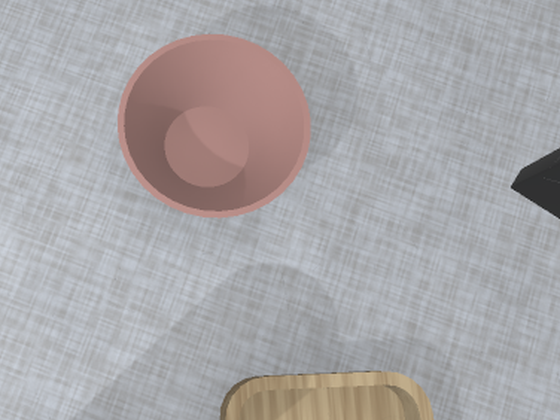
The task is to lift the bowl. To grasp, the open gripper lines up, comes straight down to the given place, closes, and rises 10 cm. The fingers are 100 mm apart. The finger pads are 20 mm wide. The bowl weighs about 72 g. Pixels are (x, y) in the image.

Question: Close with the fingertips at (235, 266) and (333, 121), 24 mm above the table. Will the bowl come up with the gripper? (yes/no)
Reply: no
